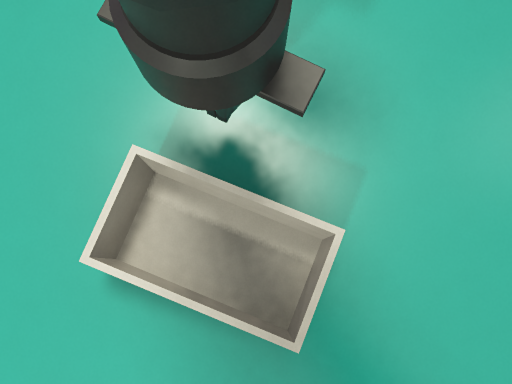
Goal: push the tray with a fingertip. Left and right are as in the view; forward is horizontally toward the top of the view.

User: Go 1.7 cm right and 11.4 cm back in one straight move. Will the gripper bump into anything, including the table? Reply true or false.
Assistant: true
